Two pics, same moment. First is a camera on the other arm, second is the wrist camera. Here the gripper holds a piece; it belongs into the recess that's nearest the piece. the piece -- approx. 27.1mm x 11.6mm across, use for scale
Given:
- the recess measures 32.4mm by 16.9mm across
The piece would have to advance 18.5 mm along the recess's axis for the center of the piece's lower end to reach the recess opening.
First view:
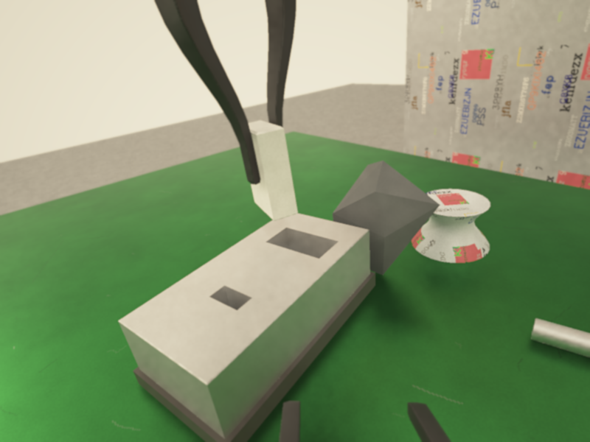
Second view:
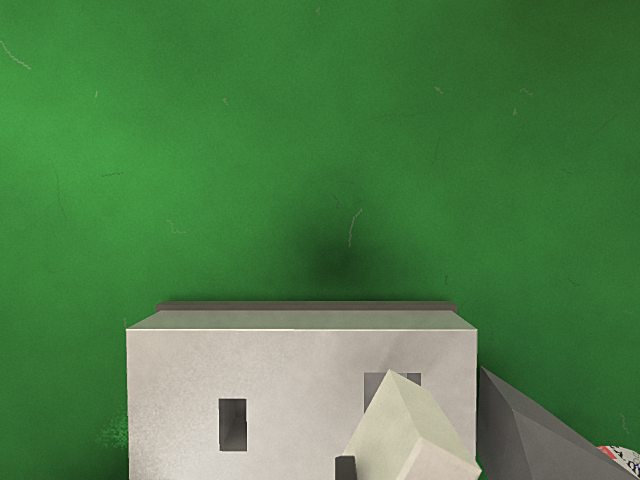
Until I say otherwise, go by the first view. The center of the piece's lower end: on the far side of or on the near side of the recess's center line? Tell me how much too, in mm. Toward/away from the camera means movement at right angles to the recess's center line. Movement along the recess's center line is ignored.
far side, 2.4 mm
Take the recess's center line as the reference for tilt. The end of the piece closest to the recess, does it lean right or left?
It leans right.
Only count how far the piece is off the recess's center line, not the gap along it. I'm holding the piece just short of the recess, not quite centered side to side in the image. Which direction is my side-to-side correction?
Rightward.
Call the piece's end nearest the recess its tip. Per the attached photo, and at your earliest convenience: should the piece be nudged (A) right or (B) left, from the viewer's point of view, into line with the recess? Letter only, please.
A
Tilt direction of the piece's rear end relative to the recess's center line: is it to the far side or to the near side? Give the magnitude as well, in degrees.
far side, 2 deg
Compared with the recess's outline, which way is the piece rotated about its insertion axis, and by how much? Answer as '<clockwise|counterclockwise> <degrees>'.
clockwise 29
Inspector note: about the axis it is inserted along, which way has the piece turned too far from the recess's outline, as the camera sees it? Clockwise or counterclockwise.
clockwise
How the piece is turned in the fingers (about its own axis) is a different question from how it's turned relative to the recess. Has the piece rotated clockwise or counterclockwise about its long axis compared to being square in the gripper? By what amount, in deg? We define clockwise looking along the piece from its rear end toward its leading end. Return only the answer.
clockwise, 29 deg
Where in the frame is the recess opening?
(301, 241)
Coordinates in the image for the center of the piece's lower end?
(275, 208)
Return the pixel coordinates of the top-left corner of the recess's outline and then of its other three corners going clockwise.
(265, 242), (286, 227), (338, 241), (319, 258)
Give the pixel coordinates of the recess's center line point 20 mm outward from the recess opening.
(296, 204)
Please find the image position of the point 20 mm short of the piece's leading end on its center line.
(267, 168)
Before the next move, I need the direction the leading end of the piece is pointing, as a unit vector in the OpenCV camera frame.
[0.15, 0.89, 0.43]
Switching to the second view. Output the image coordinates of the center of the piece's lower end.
(383, 425)
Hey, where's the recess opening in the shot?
(392, 426)
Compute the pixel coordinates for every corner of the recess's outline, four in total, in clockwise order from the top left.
(363, 372), (420, 372), (420, 479), (363, 478)
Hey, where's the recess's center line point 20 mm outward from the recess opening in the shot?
(403, 464)
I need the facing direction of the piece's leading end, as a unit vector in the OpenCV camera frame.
[0.03, 0.01, 1.00]
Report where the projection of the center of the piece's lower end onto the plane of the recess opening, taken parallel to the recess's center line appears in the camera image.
(375, 395)
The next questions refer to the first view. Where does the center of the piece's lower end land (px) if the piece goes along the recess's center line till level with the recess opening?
(280, 242)
